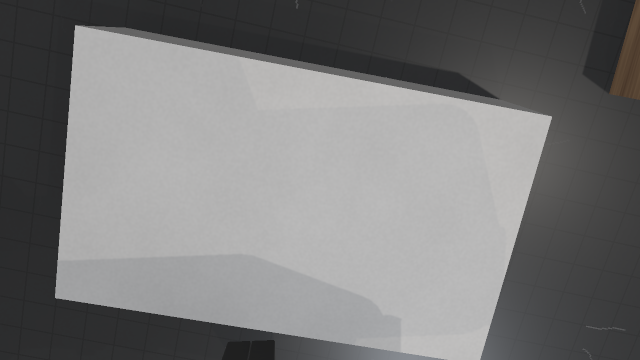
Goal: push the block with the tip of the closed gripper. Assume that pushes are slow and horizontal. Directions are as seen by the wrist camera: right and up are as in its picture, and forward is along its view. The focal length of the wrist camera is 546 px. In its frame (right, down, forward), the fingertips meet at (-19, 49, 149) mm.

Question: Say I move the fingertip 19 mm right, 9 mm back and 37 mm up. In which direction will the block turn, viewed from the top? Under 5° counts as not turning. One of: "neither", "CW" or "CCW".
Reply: CCW
